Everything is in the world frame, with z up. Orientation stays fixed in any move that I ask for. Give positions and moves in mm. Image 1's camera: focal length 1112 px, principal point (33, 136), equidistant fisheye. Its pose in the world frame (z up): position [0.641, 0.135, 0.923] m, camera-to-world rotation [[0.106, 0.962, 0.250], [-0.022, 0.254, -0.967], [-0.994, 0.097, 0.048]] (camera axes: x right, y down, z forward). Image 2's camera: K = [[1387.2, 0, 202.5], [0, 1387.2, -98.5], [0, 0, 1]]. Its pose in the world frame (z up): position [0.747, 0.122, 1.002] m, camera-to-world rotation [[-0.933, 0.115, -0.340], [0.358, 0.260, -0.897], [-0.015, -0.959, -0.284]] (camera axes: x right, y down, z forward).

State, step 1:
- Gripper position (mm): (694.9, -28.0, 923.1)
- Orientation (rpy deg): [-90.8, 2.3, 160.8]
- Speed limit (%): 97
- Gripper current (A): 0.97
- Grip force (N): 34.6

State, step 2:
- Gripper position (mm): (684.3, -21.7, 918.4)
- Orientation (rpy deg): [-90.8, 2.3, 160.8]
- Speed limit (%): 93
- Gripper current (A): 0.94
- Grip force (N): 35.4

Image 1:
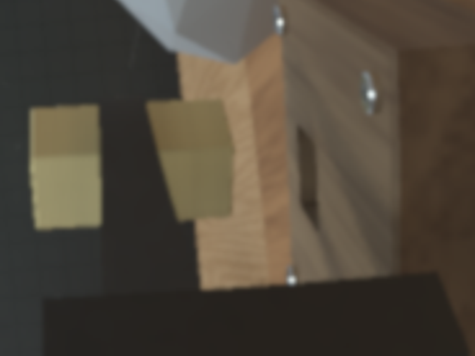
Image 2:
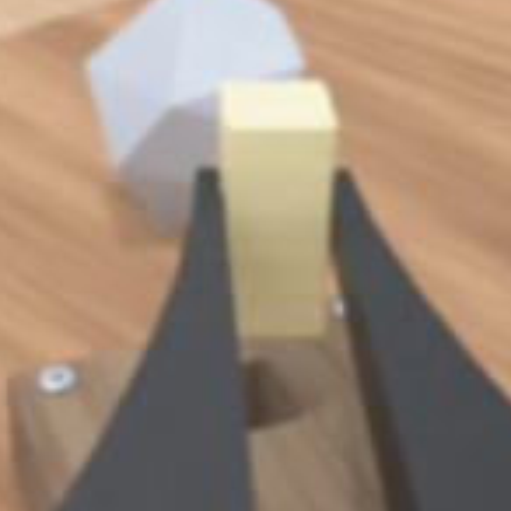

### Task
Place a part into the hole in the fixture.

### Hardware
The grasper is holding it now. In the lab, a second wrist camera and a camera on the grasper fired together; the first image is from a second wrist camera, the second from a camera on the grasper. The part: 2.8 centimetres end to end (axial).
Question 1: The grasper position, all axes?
(684.3, -21.7, 918.4)

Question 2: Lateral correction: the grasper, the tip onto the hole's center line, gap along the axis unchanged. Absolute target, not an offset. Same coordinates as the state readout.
(688.6, -21.7, 918.4)

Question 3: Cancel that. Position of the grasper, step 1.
(694.9, -28.0, 923.1)

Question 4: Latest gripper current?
0.94 A
